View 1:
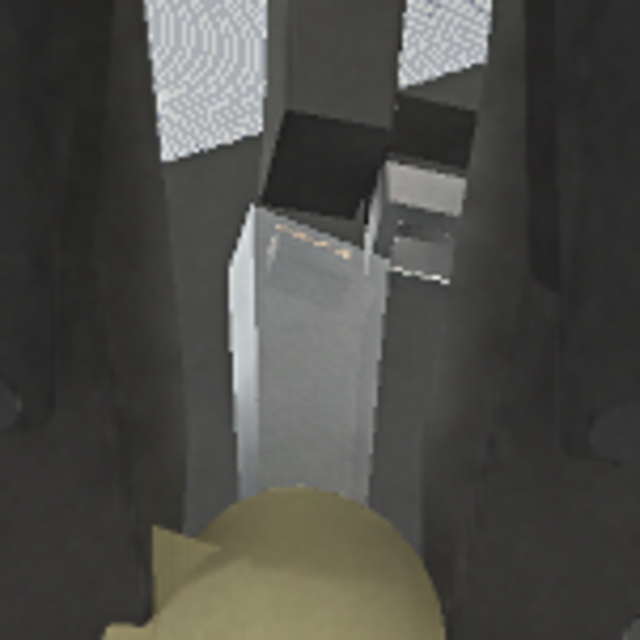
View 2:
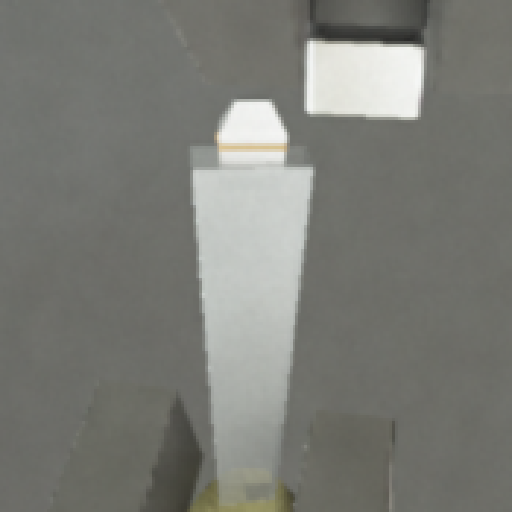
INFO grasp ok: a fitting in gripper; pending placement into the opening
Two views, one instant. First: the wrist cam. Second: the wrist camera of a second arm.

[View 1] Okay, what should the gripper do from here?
Swing the fitting's back end 6° further from the camera, pivoting on its leading end. Turn it 9° anticlockwise, as seen from its back end. Shift the fitting 10.8 mm to the right and 2.4 mm further from the camera. Then slide it straight in.
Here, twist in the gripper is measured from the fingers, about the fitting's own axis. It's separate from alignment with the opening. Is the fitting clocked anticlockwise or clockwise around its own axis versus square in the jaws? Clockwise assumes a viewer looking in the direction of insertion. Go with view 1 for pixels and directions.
clockwise
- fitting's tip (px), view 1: [309, 237]
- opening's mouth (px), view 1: [435, 255]
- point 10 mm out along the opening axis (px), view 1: [439, 315]
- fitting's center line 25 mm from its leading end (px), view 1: [306, 370]
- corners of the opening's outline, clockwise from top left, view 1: [399, 224], [482, 242], [469, 285], [388, 267]
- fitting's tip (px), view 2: [252, 100]
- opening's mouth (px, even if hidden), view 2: [362, 97]
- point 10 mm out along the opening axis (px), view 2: [357, 183]
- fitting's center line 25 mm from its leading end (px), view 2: [248, 313]
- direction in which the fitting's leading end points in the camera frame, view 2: [0.08, -0.90, -0.42]
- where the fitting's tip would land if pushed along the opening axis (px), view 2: [252, 91]
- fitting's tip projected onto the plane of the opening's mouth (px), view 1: [309, 231]
